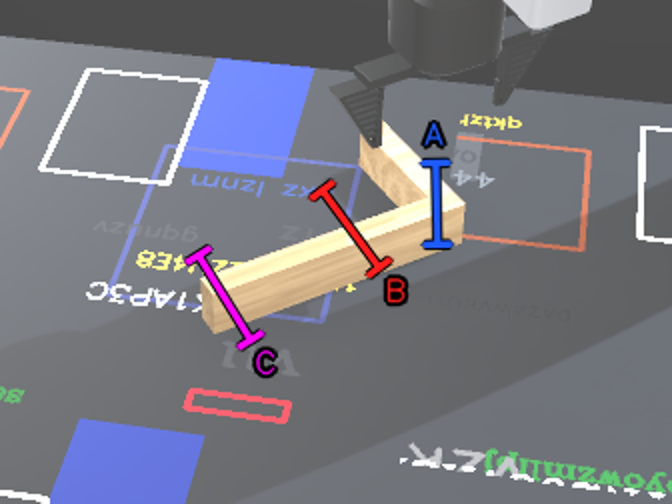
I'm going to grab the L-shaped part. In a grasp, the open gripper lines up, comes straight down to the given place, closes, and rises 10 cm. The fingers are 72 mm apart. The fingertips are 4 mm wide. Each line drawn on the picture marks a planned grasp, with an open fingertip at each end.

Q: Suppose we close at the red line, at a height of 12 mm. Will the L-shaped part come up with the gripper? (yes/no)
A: yes
